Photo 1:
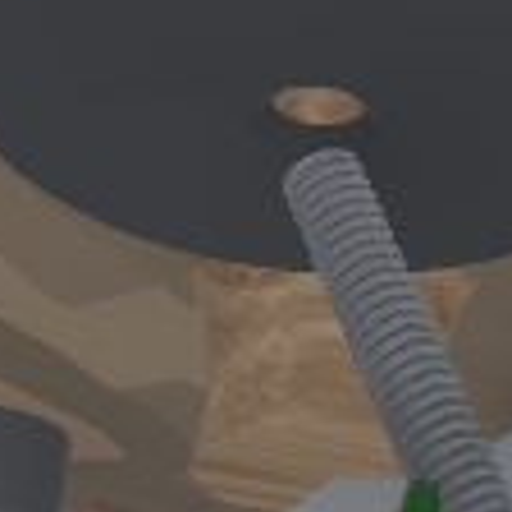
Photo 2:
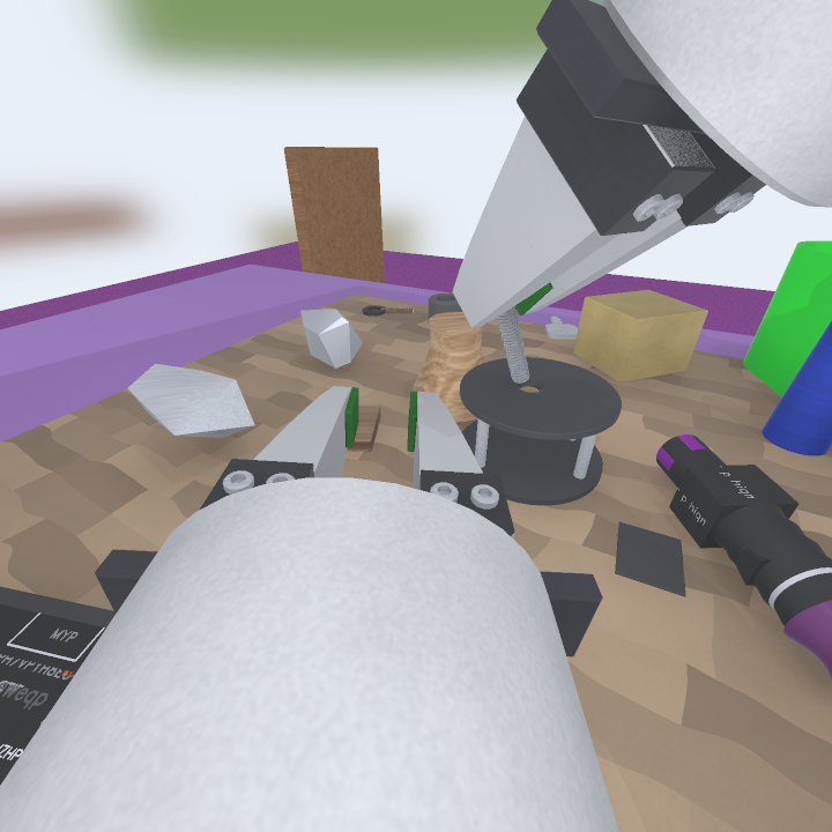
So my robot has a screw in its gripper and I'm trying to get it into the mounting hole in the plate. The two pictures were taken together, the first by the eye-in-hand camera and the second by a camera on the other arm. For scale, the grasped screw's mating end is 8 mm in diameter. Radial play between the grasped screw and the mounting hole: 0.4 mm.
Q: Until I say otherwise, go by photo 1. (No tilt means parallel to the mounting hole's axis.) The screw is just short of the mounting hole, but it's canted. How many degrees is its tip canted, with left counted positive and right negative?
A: +25°
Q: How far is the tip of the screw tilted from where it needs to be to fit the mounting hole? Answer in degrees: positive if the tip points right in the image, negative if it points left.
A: -25°
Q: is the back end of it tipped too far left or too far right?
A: right
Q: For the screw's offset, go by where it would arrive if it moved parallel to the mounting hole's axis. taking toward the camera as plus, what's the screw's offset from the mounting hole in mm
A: -5.8 mm
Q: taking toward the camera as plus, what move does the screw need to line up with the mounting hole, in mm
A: +5.8 mm
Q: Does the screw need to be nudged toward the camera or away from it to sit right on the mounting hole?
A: Toward it
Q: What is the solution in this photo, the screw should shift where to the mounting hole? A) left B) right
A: A
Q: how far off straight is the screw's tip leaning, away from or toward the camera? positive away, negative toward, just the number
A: +7°
